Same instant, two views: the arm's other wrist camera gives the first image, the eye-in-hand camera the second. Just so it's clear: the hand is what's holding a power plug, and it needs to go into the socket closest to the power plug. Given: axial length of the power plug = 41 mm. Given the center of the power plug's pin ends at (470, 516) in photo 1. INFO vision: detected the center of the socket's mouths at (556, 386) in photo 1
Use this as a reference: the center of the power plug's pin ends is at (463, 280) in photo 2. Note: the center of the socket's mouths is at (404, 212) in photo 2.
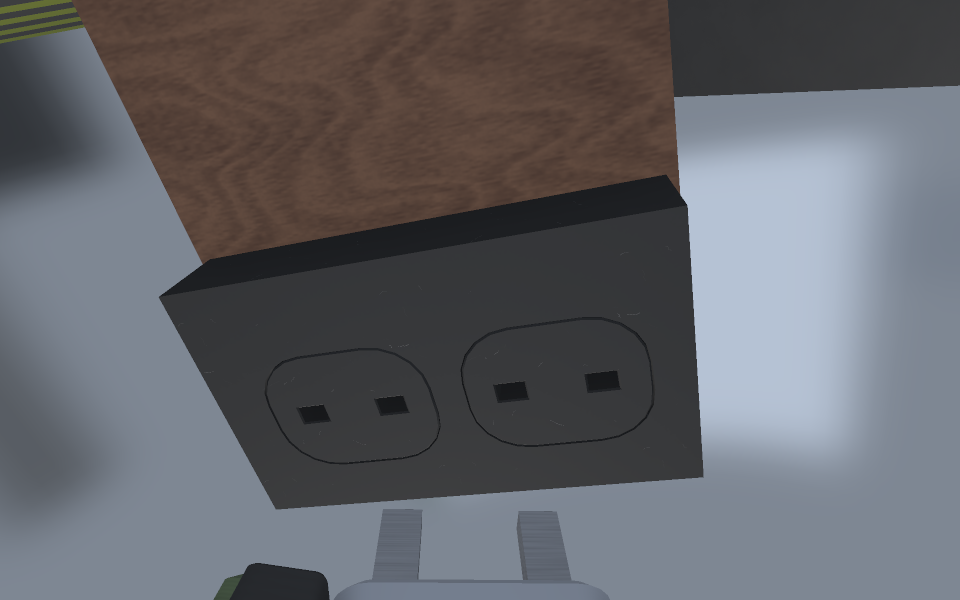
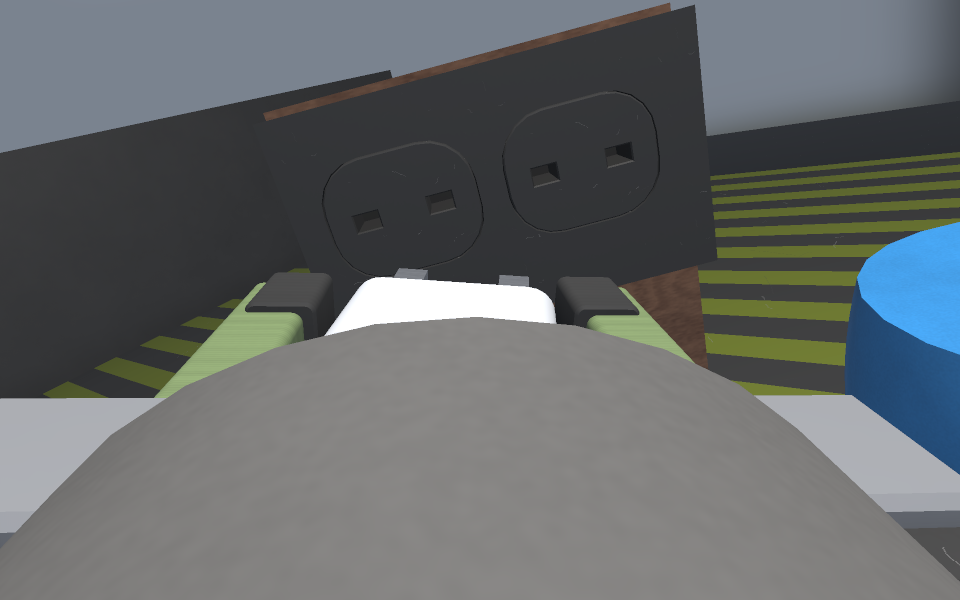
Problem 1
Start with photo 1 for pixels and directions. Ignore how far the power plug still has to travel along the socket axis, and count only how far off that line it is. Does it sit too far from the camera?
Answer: No.
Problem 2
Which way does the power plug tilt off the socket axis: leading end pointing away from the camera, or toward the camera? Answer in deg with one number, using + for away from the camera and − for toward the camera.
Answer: 3
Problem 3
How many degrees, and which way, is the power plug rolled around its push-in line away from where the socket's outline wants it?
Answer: 16° clockwise.
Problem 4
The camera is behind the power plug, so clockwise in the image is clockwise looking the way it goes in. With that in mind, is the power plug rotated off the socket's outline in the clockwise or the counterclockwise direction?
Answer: It's rotated off in the clockwise direction.
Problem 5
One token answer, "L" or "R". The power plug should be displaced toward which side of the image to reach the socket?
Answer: R
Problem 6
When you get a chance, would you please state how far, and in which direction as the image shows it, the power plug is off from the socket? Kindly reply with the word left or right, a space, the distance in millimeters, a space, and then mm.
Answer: left 15.1 mm
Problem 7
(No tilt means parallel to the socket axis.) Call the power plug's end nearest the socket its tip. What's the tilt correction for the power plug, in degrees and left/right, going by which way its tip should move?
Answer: 9° right
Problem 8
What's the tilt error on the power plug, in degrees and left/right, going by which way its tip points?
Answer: 9° left
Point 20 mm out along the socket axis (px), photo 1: (557, 445)
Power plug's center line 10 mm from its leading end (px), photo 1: (471, 569)
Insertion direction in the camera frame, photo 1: [0.11, -0.47, 0.88]
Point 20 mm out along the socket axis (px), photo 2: (399, 228)
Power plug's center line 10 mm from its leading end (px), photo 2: (458, 298)
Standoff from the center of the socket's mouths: 44.7 mm
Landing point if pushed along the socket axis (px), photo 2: (456, 230)
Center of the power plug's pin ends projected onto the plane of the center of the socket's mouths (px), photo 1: (494, 362)
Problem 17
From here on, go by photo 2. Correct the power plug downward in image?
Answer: No
